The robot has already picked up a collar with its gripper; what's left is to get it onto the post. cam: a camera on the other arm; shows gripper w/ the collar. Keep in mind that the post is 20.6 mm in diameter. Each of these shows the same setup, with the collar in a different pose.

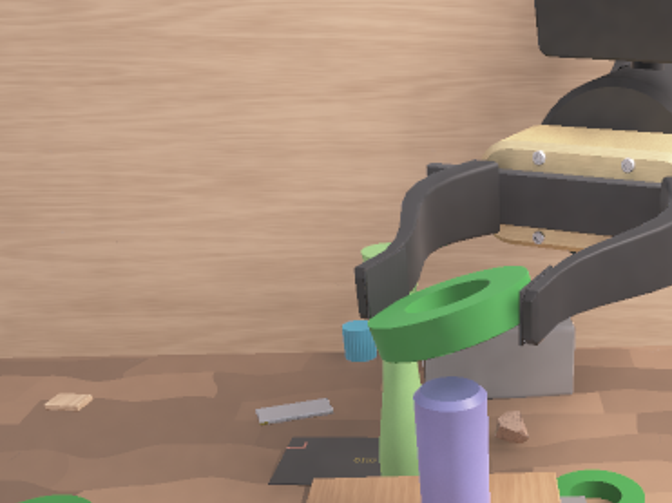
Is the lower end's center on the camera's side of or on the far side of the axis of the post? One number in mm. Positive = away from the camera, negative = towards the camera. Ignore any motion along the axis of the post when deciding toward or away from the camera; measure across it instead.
7.4

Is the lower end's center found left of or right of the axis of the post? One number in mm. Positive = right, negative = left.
3.3

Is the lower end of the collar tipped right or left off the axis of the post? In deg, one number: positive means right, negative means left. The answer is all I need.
17

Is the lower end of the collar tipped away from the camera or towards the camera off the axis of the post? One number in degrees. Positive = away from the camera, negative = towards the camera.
-8

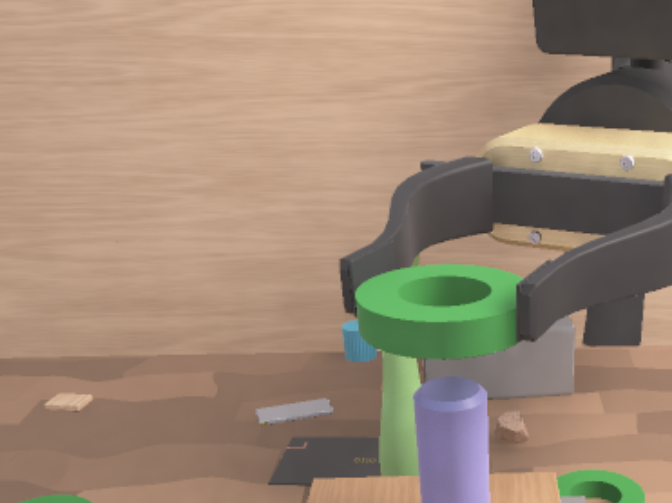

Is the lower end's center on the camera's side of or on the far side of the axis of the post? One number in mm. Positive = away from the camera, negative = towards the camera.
-0.2

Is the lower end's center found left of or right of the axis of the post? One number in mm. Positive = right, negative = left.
-0.1

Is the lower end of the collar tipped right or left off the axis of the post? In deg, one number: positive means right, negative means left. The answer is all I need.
0

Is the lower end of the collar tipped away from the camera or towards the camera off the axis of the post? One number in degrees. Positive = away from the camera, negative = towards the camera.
0

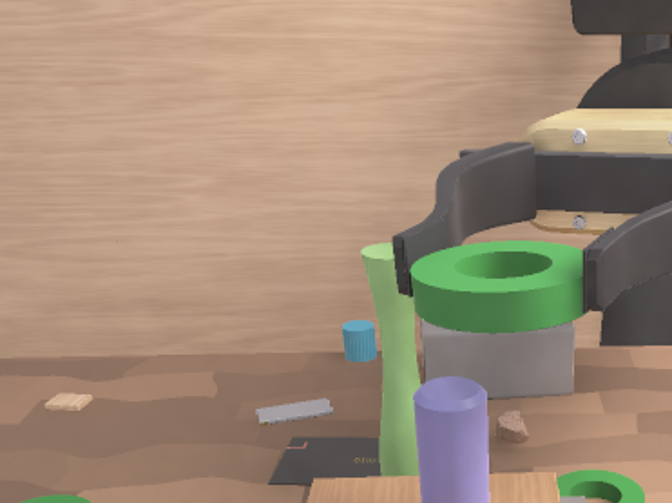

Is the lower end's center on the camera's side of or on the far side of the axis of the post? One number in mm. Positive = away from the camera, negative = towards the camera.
-8.6

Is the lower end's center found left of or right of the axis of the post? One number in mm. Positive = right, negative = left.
15.4

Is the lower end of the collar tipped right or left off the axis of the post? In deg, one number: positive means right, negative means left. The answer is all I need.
2

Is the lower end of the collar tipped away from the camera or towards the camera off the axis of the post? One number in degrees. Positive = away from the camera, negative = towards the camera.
-2

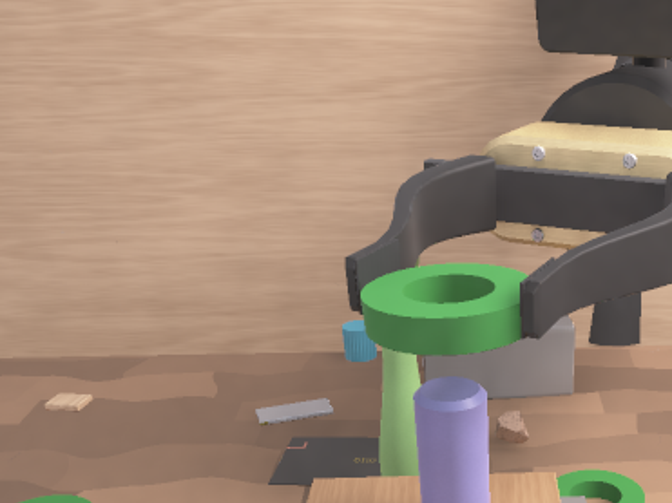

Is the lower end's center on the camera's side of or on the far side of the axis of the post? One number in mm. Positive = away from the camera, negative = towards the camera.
1.9

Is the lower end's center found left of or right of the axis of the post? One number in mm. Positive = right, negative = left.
1.3

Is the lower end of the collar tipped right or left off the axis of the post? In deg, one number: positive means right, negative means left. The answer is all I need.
2

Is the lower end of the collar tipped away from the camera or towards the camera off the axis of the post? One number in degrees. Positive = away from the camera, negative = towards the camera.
-1

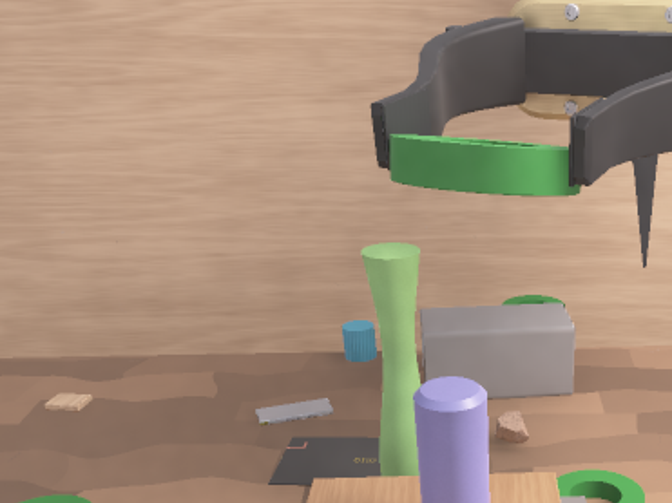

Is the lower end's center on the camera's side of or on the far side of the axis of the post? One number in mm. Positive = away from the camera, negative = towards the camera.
-2.1

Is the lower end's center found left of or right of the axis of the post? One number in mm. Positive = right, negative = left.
11.2

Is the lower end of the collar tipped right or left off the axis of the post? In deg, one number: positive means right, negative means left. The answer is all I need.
-4

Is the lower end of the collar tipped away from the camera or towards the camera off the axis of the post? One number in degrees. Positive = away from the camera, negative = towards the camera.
-8

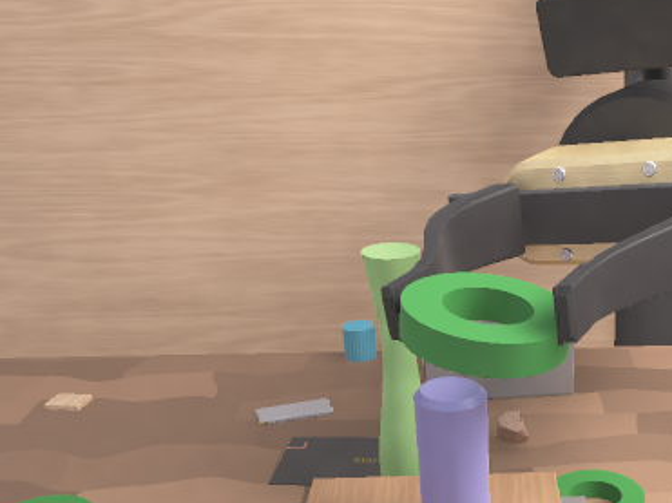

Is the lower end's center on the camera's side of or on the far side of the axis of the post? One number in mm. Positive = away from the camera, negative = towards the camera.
0.6

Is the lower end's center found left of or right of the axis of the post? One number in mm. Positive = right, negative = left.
10.0

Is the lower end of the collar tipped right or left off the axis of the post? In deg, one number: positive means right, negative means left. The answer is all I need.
-7

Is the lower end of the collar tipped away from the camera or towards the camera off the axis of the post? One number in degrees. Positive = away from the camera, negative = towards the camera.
3

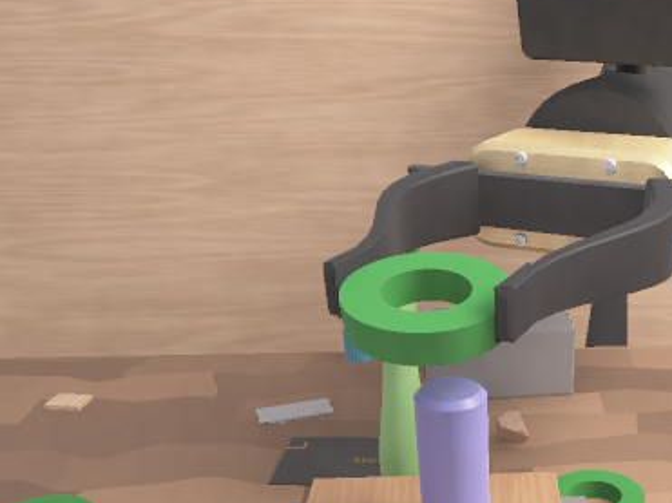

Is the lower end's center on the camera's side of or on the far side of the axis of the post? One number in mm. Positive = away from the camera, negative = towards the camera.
6.6

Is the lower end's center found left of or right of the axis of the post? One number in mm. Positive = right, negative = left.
-4.7

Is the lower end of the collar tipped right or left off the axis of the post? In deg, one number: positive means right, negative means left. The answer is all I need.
1

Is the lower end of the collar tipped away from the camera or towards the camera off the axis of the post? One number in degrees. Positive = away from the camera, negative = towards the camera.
9

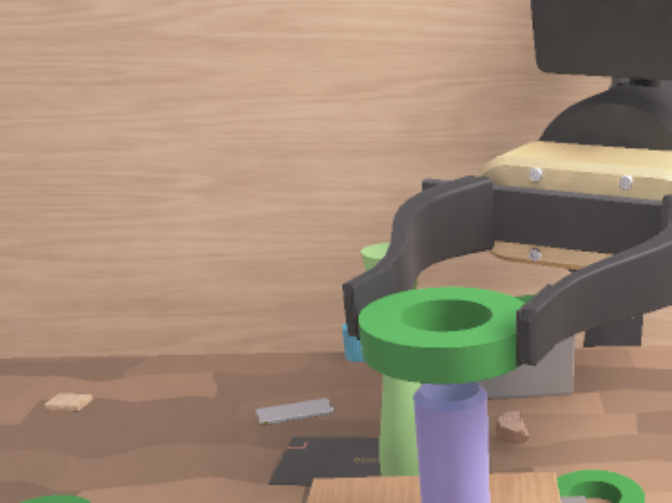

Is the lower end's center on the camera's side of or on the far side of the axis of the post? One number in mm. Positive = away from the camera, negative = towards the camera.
0.0

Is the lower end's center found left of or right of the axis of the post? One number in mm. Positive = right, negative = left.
0.0

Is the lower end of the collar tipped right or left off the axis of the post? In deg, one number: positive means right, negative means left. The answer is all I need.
0

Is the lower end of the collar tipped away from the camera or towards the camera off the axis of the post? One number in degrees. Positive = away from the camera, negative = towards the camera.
0
